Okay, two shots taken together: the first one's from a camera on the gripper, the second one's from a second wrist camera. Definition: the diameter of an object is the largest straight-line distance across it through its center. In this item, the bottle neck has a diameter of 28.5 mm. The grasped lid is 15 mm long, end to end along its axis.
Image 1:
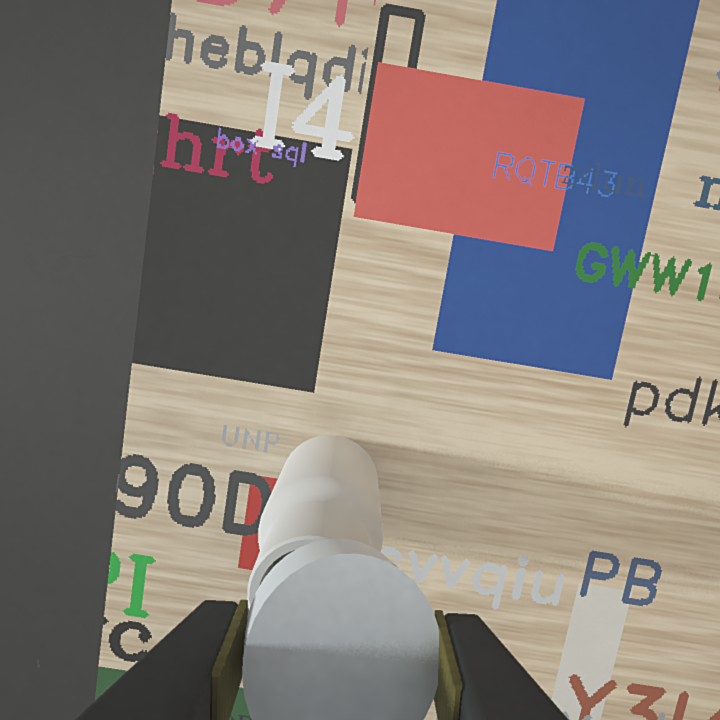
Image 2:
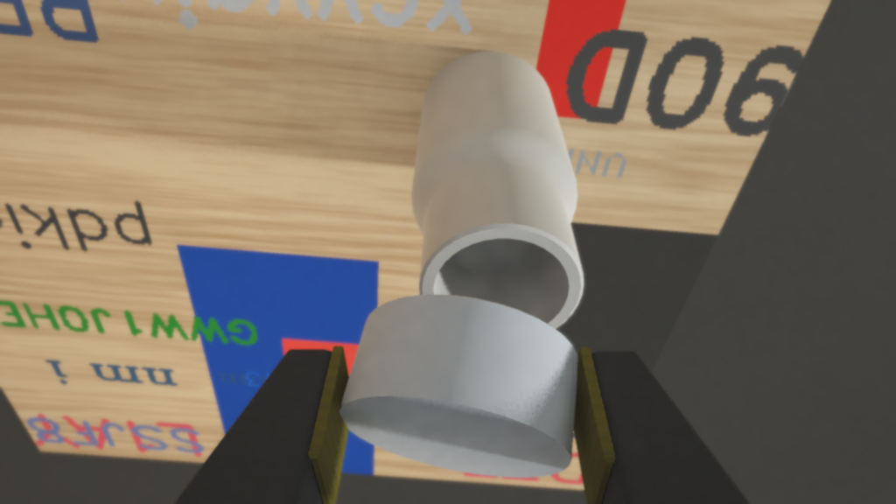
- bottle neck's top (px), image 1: [310, 597]
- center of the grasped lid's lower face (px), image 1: [333, 628]
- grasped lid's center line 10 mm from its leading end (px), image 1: [341, 648]
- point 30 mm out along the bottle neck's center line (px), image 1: [292, 710]
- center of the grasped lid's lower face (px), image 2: [469, 348]
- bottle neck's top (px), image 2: [500, 292]
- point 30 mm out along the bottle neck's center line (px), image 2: [513, 445]
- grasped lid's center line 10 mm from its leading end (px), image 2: [458, 409]
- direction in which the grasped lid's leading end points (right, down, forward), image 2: [0.20, -0.82, 0.54]
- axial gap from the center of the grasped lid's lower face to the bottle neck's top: 11.7 mm
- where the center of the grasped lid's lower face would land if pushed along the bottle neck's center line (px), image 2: [468, 298]
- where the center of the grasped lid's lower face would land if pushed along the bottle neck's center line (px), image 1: [336, 592]
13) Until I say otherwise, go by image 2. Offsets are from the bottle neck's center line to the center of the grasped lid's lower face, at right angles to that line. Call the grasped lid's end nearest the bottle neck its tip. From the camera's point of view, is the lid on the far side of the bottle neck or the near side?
The far side
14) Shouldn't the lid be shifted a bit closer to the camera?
Yes
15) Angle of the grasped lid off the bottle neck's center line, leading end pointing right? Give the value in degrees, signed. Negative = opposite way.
11
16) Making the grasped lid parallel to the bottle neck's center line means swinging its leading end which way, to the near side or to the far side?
far side
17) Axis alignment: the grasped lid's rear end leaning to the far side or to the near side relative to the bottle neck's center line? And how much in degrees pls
far side, 17°
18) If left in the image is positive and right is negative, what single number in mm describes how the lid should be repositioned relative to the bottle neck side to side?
-5.6 mm
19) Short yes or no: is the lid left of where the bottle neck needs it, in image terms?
Yes
